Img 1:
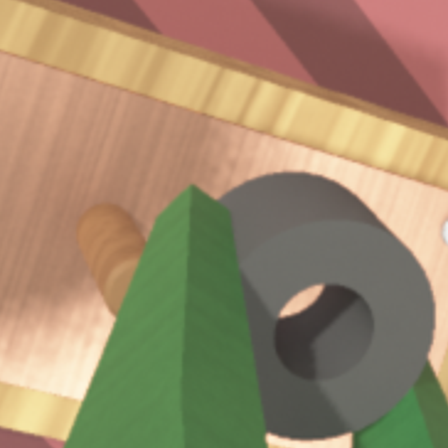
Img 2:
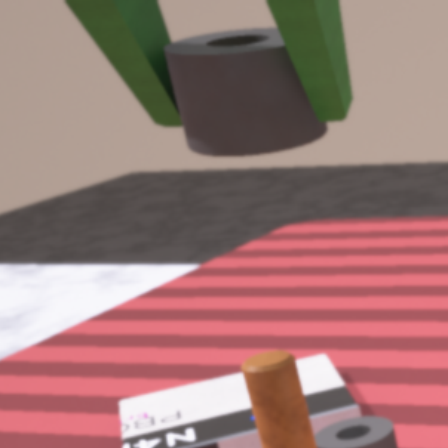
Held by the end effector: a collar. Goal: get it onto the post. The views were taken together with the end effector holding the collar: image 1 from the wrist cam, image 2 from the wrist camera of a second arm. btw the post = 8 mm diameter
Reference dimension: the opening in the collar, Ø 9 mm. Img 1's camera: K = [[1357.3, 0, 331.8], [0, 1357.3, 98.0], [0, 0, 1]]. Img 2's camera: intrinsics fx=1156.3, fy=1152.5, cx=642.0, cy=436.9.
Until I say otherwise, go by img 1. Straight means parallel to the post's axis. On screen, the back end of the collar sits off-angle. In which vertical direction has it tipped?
Down
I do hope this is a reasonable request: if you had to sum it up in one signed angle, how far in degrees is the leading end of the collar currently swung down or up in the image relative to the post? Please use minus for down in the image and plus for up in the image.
+6°
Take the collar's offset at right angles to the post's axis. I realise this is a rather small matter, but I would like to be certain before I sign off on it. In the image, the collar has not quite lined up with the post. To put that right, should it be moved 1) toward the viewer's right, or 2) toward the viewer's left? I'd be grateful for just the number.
2
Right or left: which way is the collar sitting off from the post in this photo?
right
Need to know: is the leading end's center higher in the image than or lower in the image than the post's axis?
higher
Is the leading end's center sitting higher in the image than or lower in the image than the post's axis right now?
higher
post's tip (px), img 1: (139, 293)
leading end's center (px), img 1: (282, 272)
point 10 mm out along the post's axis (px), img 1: (153, 319)
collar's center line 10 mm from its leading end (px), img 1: (310, 313)
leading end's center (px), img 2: (259, 138)
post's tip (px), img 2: (267, 358)
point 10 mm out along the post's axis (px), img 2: (251, 295)
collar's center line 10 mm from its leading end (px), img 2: (244, 71)
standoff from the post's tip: 30.6 mm
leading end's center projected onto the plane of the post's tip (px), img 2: (303, 327)
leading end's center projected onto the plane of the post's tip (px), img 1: (216, 202)
